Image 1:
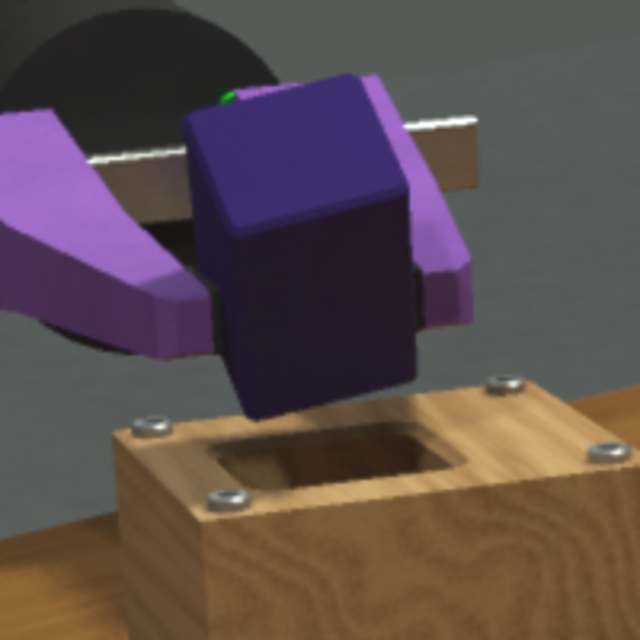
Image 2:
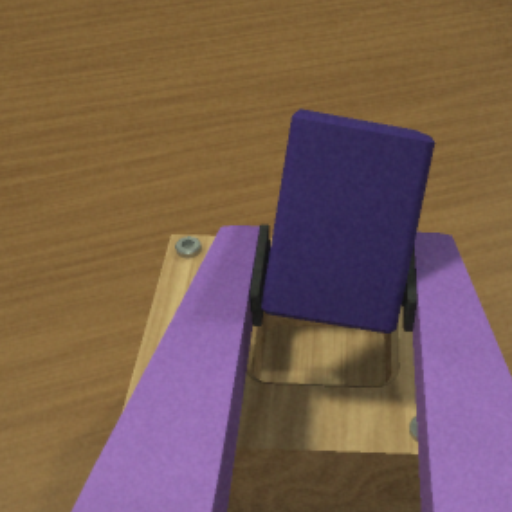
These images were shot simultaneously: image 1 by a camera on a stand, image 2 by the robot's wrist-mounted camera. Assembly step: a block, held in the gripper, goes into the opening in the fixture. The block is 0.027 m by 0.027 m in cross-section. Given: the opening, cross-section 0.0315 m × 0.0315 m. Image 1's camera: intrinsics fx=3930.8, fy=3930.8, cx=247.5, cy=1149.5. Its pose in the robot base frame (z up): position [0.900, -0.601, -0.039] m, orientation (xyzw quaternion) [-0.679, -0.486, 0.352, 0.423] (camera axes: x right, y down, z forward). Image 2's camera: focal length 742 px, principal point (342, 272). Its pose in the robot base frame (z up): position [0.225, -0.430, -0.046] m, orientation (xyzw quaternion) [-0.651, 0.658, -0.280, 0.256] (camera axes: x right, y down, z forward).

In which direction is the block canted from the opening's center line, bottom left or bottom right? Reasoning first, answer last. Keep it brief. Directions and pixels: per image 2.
Bottom at (327, 306)
30 mm back along its center line: (353, 165)
If it were straight, that would be at (329, 196)
The difference has a component of 24.4 px right
At about 5.19 px/mm, that's 24.4 / 5.19 = 4.7 mm
Its rear end leans asin(4.7 / 30) = 9° that way, so its bottom points left
Final answer: Left
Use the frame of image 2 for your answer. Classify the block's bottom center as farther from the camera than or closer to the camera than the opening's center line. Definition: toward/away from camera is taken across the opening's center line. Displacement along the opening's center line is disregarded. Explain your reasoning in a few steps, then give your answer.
Image 2: bottom at (327, 306), opening at (323, 324)
Image 1: bottom at (309, 345), opening at (335, 455)
Let g be the gap along the axis, d the offset away from image 2's camera, and s the offset to the right in image 2
s ≈ 0.8 mm
In image 2 it looks 4.0 mm out along the axis: 0.65 g + 0.76 d = 4.0
In image 1 it looks 16.5 mm out along the axis: 0.97 g - 0.22 d - 0.06 s = 16.5
Solving: g = 15.3 mm, d = -7.8 mm
Final answer: Closer
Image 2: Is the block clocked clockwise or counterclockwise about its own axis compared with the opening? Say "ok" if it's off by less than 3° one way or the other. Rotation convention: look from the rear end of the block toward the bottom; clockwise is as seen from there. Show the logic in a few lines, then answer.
Across its bottom, its midline runs from (268, 296) to (385, 315)
Matched to the opening, that would run from (268, 296) to (385, 315)
So it's rolled about 0°
Final answer: ok
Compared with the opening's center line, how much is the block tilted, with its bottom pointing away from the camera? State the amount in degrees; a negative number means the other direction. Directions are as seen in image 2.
-32
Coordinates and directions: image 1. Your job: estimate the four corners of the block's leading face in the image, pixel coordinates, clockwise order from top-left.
(207, 310), (365, 269), (414, 381), (252, 423)
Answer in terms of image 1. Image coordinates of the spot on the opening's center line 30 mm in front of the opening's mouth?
(323, 255)
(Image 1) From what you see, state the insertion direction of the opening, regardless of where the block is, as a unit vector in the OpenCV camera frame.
[0.07, 0.92, 0.39]
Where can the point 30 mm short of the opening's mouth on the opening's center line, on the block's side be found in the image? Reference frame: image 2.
(325, 229)
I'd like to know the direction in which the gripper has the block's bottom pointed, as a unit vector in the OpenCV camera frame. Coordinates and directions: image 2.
[-0.18, 0.96, 0.23]
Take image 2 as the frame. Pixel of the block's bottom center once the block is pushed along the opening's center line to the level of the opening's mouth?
(326, 351)
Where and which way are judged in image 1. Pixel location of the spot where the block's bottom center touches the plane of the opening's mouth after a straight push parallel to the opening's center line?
(315, 445)
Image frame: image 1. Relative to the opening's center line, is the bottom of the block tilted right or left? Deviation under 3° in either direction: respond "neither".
neither
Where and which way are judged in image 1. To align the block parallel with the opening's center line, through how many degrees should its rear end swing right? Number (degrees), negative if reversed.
1
